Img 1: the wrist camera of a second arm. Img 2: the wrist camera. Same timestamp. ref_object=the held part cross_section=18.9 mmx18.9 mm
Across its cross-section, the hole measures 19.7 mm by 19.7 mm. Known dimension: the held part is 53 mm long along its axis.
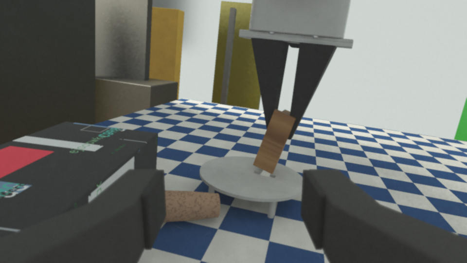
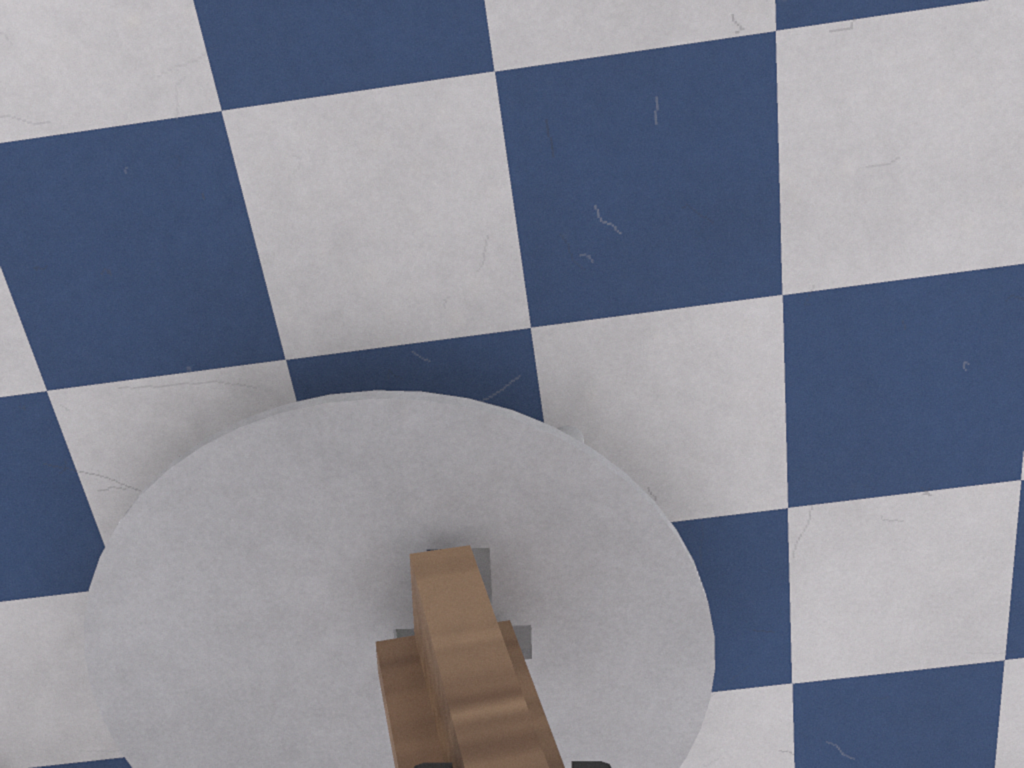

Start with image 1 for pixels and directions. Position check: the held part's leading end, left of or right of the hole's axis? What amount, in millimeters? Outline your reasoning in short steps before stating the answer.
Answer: Tip at [265, 166], hole at [266, 171]
Gap along the axis ≈ 3.9 mm
Pushed straight in, it lands at [264, 170]
Its miss has a component of 1.7 px left
Scale that way ≈ 1.11 px/mm
Offset = 1.7 / 1.11 = 1.5 mm
Answer: 1.5 mm left
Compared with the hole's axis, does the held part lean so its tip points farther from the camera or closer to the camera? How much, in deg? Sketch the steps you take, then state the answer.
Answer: If it were straight, the held part would be seen about 70° from end-on
It's seen about 68° from end-on
Its tail end leans 70 - 68 = 2° closer to the camera, so its tip points farther from the camera
Answer: 2° farther
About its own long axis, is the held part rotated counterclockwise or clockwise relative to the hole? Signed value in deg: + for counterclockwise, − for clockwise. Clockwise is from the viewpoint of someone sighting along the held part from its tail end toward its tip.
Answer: -1
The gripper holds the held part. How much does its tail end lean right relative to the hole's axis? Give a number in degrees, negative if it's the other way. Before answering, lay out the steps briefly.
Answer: Tip at [265, 166]
50 mm back along its center line: [285, 116]
If it were straight, that would be at [273, 112]
The difference has a component of 13.0 px right
At about 1.17 px/mm, that's 13.0 / 1.17 = 11.1 mm
Its tail end leans asin(11.1 / 50) = 13° that way, so its tip points left
Answer: 13
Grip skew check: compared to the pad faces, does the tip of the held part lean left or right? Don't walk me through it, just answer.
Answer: left
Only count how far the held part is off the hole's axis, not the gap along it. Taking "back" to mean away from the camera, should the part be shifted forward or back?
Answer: forward
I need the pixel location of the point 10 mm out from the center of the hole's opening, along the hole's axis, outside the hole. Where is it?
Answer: [267, 161]
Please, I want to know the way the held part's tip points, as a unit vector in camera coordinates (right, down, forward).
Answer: [-0.32, 0.89, 0.31]
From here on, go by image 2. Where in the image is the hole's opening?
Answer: [460, 606]
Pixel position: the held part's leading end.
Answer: [442, 606]
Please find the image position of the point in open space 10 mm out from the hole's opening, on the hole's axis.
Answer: [457, 654]
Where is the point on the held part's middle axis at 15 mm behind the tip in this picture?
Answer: [463, 681]
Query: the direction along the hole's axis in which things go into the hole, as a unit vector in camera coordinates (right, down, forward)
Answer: [-0.01, -0.43, 0.90]
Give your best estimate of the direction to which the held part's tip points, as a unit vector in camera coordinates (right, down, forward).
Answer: [-0.23, -0.42, 0.88]
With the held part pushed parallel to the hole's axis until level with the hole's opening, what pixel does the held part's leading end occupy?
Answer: [444, 589]
